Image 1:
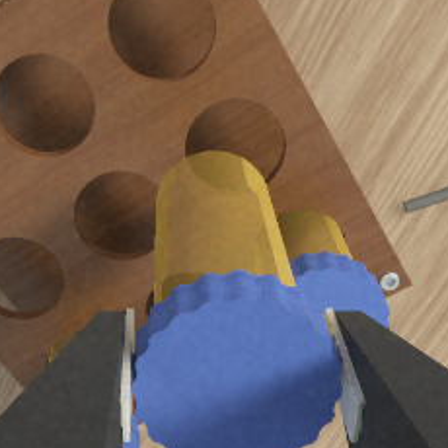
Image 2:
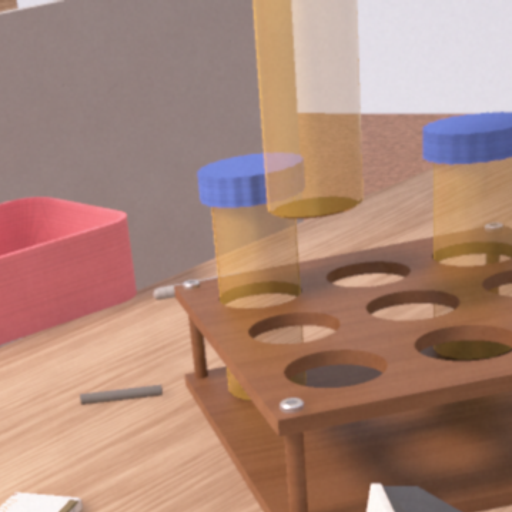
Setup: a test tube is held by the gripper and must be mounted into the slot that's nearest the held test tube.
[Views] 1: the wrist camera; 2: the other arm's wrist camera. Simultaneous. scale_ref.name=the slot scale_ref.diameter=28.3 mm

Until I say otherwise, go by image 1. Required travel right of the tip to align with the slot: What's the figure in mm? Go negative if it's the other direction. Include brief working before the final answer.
Tip at (212, 203), slot at (235, 148)
Gap along the axis ≈ 36.5 mm
Pushed straight in, it lands at (205, 153)
Its miss has a component of 30.0 px left
Scale that way ≈ 3.59 px/mm
Offset = 30.0 / 3.59 = 8.4 mm
=> 8.4
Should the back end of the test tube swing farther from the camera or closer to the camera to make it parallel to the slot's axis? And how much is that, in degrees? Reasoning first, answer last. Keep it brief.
If it were straight, the test tube would be seen about 23° from end-on
It's seen about 23° from end-on
Its back end leans 23 - 23 = 0°
=> 0 deg
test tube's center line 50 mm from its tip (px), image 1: (225, 305)
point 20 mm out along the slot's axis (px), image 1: (241, 174)
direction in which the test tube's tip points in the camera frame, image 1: [0.00, -0.52, 0.86]
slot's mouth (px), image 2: (293, 327)
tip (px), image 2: (315, 207)
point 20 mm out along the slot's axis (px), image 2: (289, 264)
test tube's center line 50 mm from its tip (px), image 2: (305, 22)
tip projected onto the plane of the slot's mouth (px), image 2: (321, 325)
